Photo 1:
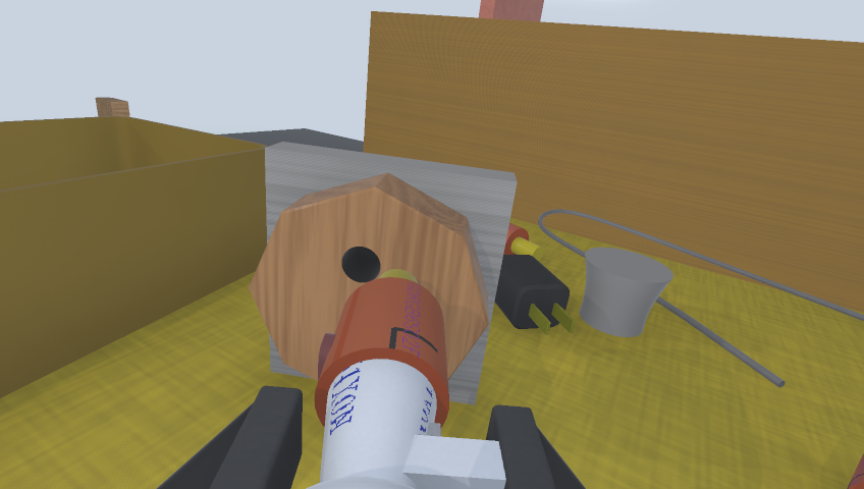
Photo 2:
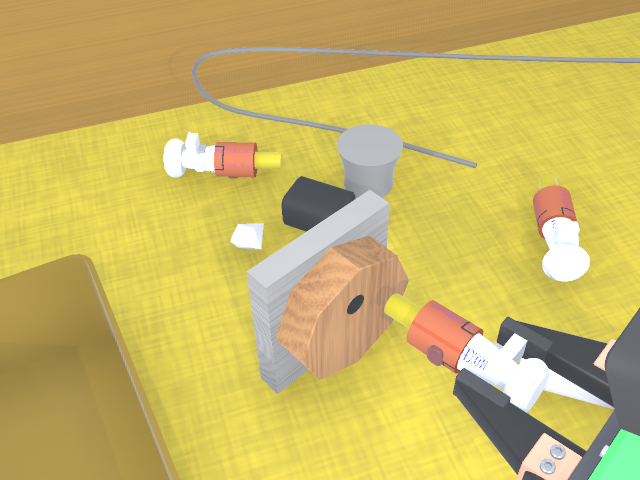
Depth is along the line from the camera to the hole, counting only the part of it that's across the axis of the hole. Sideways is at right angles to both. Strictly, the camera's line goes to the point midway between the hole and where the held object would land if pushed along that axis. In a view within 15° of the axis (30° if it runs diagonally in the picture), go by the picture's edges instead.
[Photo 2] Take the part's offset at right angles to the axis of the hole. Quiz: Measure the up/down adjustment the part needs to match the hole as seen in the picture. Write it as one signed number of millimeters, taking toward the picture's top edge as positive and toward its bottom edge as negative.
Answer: -11.0 mm
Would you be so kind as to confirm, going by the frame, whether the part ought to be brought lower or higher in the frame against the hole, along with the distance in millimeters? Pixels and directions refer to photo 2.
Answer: Lower, 11.0 mm
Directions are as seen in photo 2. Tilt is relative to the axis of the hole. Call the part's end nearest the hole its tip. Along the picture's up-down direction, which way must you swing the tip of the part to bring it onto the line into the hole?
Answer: Upward
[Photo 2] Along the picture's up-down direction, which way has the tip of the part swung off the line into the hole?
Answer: Downward
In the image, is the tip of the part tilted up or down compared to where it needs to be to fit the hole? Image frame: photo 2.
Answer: down
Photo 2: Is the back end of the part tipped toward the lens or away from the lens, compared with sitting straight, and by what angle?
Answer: Away from the lens, 3°
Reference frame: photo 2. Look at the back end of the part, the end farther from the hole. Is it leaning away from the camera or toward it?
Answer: Away
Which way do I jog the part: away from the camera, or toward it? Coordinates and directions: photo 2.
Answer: toward
